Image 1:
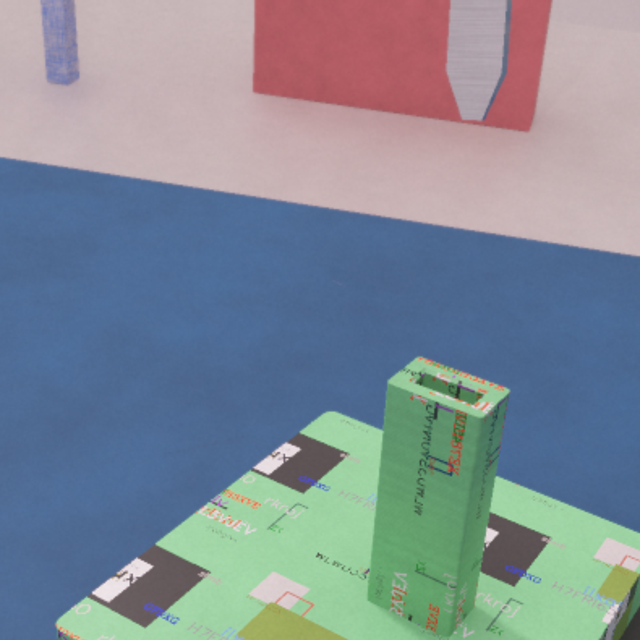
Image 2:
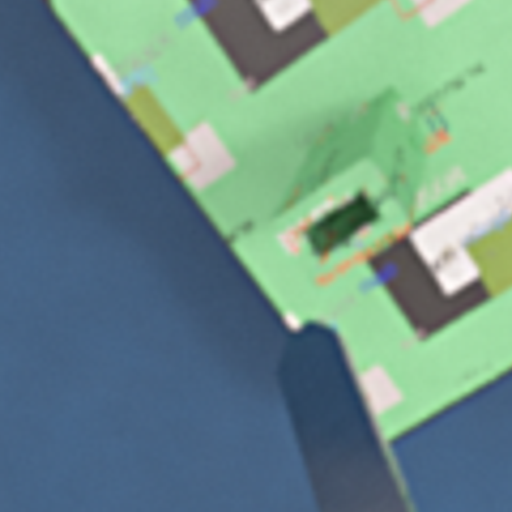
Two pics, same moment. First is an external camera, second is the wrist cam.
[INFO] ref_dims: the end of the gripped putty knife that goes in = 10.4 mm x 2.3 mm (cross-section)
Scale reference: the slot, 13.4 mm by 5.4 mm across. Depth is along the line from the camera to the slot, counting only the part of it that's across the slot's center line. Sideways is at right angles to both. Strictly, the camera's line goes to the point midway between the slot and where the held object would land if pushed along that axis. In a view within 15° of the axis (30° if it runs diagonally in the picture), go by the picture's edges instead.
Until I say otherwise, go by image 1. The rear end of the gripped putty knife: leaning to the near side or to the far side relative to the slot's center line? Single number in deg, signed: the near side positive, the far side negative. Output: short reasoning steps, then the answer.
If it were straight, the gripped putty knife would be seen about 73° from end-on
It's seen about 90° from end-on
Its rear end leans 90 - 73 = 17° to the far side, so its tip points to the near side
Final answer: -17
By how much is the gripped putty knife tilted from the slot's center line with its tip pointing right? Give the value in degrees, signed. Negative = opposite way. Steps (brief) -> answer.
Tip at (473, 120)
10 mm back along its center line: (477, 60)
If it were straight, that would be at (480, 62)
The difference has a component of 3.6 px left
At about 5.88 px/mm, that's 3.6 / 5.88 = 0.6 mm
Its rear end leans asin(0.6 / 10) = 3° that way, so its tip points right
Final answer: 3
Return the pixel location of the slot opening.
(448, 386)
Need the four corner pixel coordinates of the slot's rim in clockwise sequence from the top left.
(413, 380), (426, 369), (484, 391), (472, 402)
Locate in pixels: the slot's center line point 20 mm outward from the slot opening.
(460, 296)
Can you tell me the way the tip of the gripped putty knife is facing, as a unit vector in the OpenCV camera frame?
[-0.05, 0.97, 0.24]
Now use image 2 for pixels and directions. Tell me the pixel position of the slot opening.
(340, 226)
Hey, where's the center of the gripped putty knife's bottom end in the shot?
(301, 329)
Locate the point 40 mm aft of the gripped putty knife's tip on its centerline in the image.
(357, 485)
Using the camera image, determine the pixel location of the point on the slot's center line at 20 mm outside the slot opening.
(327, 263)
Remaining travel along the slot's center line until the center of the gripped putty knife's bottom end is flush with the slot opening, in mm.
54.2 mm
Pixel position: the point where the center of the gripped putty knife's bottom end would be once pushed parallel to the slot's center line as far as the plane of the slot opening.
(343, 215)
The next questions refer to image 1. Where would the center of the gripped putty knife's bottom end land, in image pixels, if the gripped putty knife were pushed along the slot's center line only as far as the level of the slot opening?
(439, 386)
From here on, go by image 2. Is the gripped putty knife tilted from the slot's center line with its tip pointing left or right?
Left
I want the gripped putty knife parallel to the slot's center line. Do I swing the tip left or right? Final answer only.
Right
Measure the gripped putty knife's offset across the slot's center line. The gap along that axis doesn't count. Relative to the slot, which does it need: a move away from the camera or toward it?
away
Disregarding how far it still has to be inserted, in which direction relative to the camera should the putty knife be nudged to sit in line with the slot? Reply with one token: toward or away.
away
